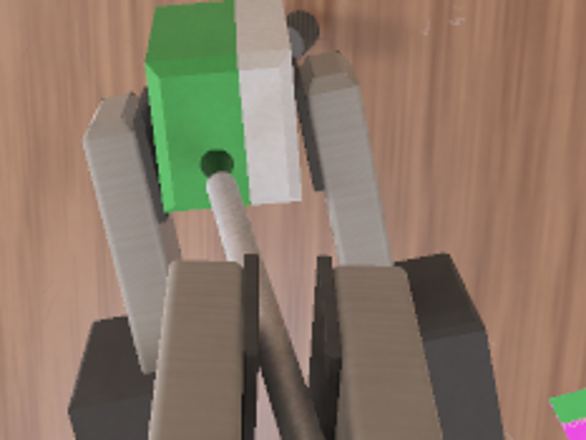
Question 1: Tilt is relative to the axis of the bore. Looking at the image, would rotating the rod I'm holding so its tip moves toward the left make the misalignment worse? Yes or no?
Yes

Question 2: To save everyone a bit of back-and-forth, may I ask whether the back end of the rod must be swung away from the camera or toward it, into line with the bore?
Toward

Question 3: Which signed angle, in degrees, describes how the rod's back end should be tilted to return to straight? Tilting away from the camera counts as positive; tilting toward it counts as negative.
-4°

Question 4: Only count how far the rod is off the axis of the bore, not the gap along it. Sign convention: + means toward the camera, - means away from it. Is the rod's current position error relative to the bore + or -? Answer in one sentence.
The error is -.

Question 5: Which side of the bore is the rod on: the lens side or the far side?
the far side
